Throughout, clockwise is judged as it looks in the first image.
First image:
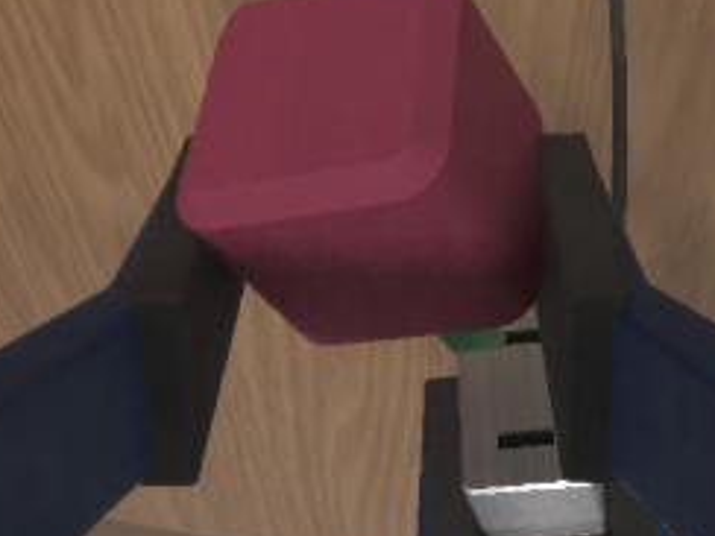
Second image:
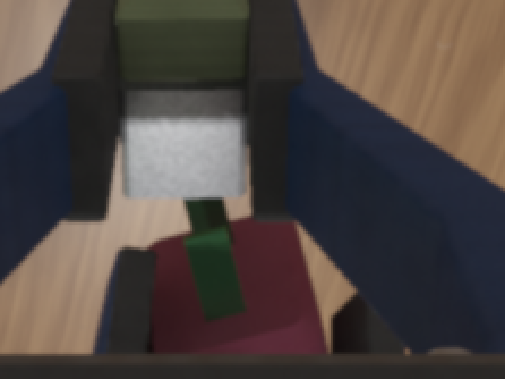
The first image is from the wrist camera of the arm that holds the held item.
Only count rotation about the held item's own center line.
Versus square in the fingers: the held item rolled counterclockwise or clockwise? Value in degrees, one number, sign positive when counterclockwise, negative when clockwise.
-6
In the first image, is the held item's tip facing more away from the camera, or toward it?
Away
